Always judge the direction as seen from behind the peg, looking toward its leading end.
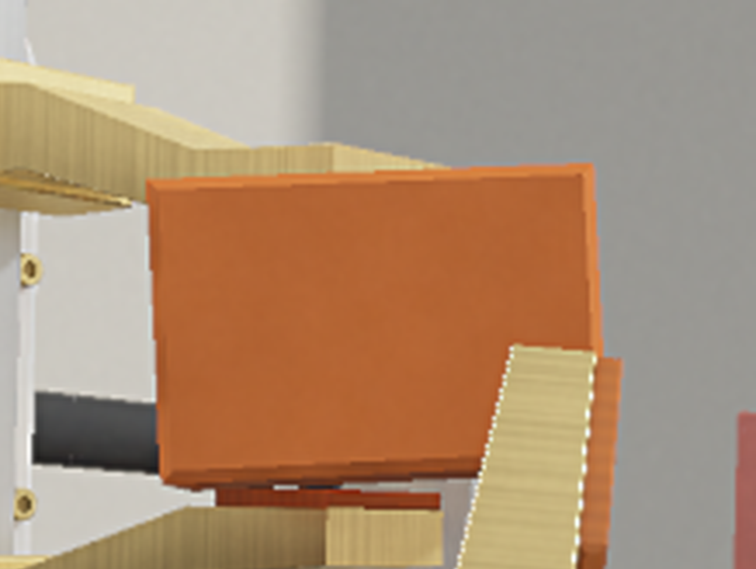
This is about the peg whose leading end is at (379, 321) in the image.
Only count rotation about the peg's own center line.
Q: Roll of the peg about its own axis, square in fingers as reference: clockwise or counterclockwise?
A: Clockwise
